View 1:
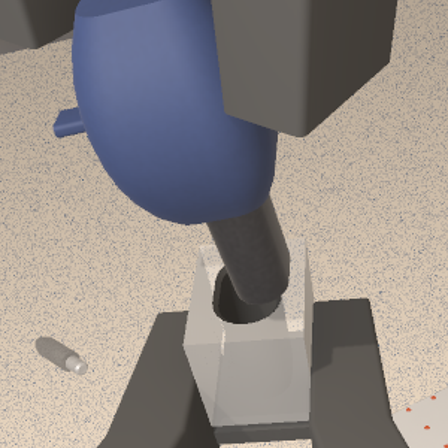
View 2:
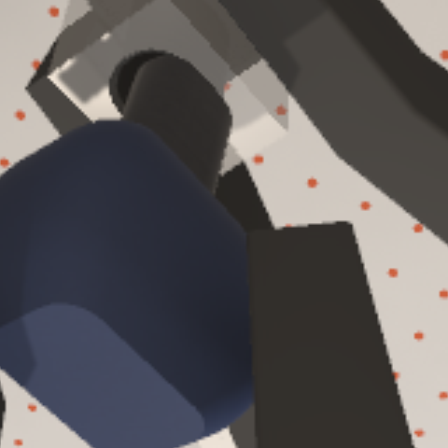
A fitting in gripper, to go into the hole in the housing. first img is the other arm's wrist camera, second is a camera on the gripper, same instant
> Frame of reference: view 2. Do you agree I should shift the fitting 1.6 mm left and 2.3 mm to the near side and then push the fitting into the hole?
Not yet. That move goes the wrong way. Swing the fitting's back end 5 degrees right and 5 degrees to the near side, pivoting on its tip. Move the fitting 1.6 mm left and 2.3 mm to the far side. Then guide it straight in.

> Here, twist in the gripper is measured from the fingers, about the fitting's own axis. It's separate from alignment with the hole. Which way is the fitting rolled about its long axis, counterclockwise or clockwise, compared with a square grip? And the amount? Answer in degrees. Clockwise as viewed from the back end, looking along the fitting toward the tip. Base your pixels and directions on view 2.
counterclockwise, 32 degrees
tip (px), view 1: (264, 276)
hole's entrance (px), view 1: (247, 288)
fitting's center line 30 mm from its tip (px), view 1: (190, 81)
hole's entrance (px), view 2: (168, 105)
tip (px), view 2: (184, 99)
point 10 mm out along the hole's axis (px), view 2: (160, 157)
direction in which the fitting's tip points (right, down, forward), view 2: [0.15, -0.73, 0.66]
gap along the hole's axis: 1.8 mm
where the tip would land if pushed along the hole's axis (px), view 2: (186, 90)
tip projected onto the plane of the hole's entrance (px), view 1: (266, 285)

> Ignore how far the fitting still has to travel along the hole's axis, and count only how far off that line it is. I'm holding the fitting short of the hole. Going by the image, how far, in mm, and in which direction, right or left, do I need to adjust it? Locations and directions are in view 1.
2.8 mm, left

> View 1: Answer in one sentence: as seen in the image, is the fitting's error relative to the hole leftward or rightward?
Its error is rightward.
